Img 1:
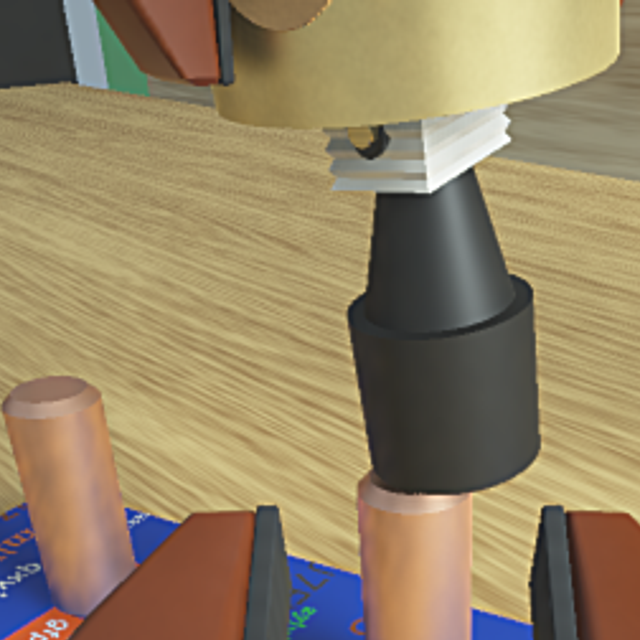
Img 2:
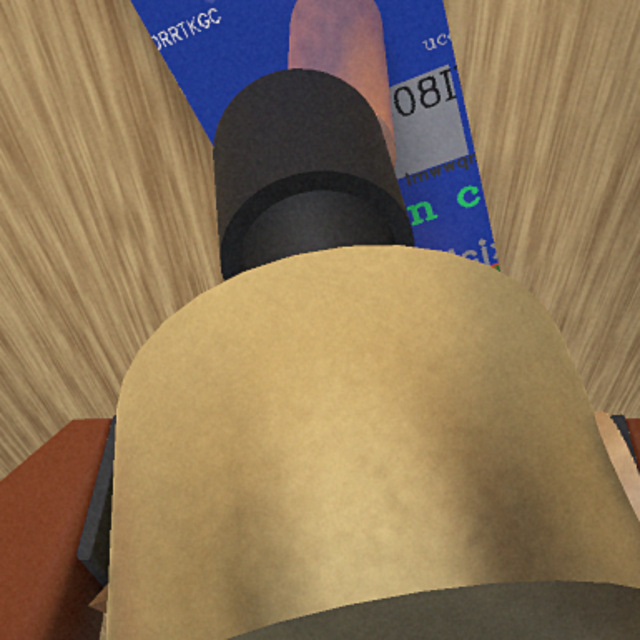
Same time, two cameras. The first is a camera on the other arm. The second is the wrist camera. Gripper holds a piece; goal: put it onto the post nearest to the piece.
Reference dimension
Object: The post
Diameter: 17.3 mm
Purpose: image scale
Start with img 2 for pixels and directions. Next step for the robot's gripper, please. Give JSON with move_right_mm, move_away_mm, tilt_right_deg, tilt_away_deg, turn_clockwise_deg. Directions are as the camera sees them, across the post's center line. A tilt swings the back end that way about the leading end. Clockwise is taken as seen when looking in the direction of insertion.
{"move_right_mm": 5.9, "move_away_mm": 2.2, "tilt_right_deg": -7, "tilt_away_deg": -1, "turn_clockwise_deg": 0}
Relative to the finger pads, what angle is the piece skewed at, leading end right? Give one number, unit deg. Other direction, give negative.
-9
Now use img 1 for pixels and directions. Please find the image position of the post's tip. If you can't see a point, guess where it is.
(414, 474)
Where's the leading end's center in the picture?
(455, 452)
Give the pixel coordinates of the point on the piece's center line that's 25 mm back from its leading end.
(437, 283)
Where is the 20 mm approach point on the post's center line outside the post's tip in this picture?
(411, 339)
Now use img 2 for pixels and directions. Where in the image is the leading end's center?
(300, 160)
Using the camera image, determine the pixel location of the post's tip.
(340, 166)
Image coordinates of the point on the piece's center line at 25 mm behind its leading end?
(321, 276)
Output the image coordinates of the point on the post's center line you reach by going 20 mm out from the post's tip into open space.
(342, 252)
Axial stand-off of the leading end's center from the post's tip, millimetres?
2.6 mm
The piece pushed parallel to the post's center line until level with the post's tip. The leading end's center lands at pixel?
(300, 150)
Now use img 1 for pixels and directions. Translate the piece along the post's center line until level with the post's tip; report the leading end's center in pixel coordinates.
(455, 468)
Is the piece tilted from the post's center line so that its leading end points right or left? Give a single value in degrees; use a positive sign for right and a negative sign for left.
6
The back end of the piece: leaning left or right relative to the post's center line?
Left
